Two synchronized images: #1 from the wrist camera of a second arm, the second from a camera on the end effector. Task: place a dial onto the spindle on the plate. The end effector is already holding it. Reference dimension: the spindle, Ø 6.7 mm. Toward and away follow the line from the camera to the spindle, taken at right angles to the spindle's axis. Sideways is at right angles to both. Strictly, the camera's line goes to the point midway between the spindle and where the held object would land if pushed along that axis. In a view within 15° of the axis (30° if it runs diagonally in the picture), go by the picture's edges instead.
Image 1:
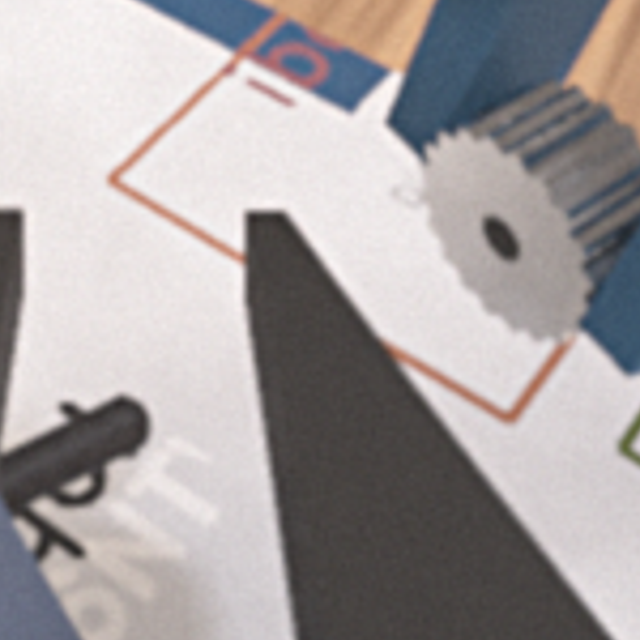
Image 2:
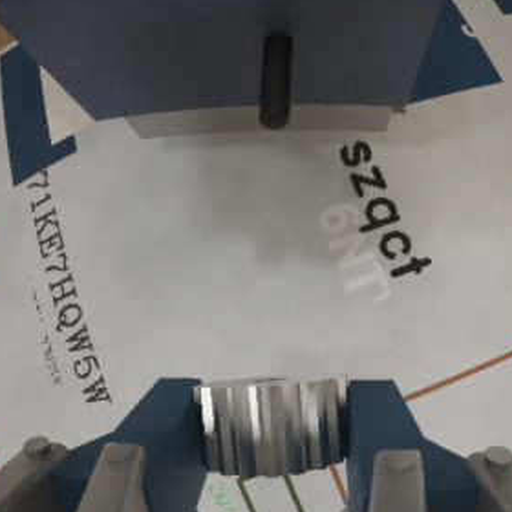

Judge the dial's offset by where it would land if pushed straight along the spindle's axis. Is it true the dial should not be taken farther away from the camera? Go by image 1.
Yes
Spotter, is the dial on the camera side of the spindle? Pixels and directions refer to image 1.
No
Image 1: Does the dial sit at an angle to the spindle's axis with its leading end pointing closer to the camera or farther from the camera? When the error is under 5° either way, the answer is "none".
none
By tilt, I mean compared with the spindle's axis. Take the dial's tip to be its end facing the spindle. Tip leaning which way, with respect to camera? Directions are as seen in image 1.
Toward the camera.
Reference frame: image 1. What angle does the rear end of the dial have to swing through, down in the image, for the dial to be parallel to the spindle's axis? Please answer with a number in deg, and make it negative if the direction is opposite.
4
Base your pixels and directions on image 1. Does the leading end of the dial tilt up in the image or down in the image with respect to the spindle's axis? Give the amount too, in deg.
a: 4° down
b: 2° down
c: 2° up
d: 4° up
a
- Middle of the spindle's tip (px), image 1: (144, 414)
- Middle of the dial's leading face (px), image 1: (500, 238)
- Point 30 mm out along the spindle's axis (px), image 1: (351, 308)
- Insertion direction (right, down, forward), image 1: [-0.86, 0.36, -0.35]
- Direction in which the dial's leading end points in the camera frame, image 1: [-0.82, 0.41, -0.40]
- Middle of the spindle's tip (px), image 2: (274, 126)
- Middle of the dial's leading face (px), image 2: (270, 380)
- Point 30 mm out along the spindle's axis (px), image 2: (270, 260)
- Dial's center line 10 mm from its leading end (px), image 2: (274, 428)
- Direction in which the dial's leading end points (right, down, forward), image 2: [-0.08, -1.00, 0.02]
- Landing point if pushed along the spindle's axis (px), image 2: (274, 129)
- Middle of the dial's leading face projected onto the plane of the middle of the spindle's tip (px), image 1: (144, 420)
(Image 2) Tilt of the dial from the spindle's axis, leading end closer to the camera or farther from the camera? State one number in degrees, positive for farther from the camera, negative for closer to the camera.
1
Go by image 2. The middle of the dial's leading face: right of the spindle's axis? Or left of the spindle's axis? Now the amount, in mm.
0 mm
